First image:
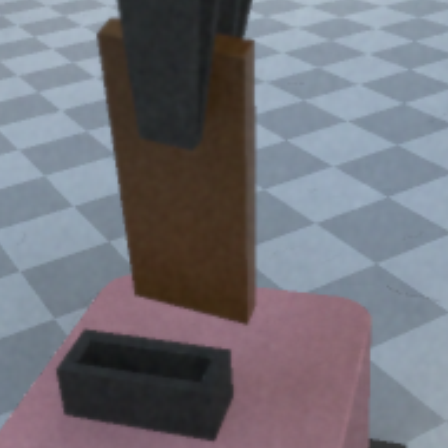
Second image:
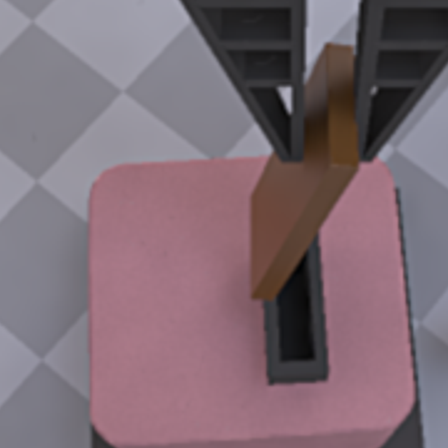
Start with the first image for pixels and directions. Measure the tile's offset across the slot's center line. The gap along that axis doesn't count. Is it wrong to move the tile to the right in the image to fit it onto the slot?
Yes
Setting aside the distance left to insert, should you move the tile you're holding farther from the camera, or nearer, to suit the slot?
Nearer
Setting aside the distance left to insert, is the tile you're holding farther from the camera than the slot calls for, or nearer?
Farther
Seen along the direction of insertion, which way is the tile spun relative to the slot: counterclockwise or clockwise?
It's spun clockwise.
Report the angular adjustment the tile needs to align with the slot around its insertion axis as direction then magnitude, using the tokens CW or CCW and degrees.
CCW 4
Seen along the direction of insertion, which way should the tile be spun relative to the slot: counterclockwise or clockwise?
It should be spun counterclockwise.
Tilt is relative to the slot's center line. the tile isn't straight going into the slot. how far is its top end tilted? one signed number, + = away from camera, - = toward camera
-15°
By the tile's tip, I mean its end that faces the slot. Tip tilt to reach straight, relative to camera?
15° toward the camera.
